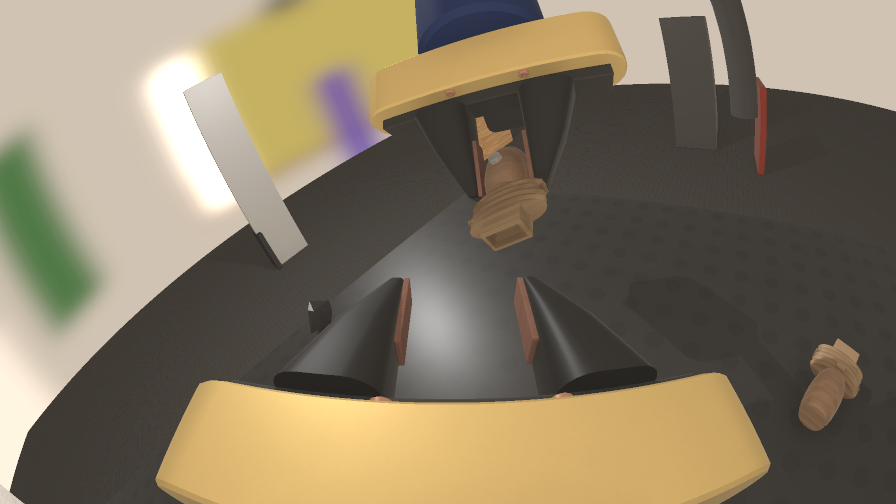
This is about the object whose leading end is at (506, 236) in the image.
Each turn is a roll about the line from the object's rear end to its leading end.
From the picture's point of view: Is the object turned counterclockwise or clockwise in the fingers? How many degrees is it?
Counterclockwise, 18 degrees
